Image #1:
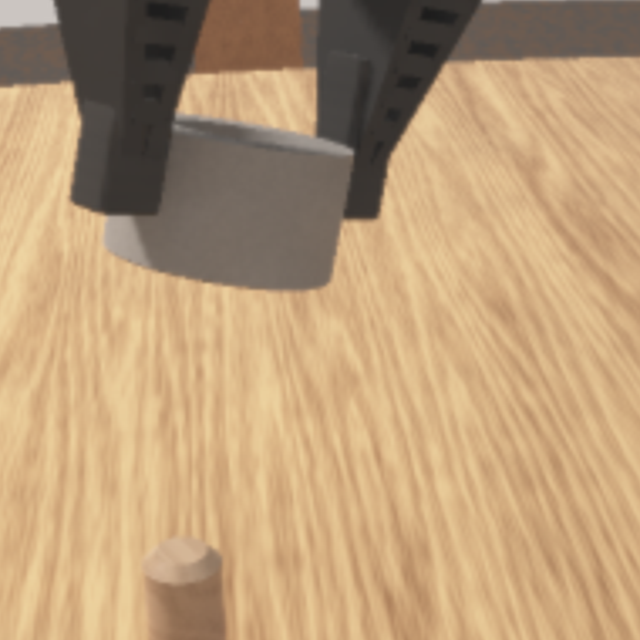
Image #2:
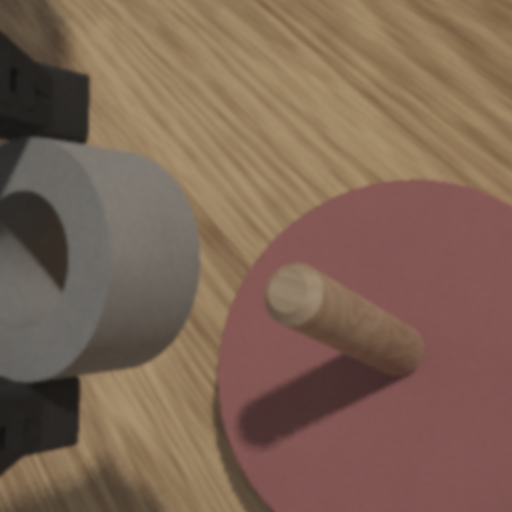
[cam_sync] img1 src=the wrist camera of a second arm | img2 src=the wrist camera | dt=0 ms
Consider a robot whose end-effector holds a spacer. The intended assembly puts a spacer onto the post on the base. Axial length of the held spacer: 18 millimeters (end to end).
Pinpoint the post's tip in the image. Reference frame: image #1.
(181, 550)
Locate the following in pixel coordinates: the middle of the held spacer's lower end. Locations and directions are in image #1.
(216, 261)
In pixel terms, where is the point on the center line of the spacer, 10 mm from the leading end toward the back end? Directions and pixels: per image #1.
(228, 188)
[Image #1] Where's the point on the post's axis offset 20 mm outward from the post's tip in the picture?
(172, 429)
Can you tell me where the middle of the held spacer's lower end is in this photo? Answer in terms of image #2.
(113, 260)
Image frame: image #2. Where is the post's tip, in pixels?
(287, 291)
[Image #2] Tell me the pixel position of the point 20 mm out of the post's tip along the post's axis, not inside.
(229, 260)
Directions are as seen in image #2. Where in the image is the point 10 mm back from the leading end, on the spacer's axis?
(63, 259)
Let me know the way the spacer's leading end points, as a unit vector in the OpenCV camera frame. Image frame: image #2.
[0.69, 0.02, 0.73]
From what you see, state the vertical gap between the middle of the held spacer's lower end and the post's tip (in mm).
44
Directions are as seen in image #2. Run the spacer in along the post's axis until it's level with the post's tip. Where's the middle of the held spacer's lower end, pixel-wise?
(265, 327)
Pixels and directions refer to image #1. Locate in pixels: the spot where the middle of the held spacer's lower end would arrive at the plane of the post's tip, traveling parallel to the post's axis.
(231, 540)
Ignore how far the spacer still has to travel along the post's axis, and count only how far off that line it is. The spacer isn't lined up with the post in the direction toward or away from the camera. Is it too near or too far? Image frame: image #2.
Too far
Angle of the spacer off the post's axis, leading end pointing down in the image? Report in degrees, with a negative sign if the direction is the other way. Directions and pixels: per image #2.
-15
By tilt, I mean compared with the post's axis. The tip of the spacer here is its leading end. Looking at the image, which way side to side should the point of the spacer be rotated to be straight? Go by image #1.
Right
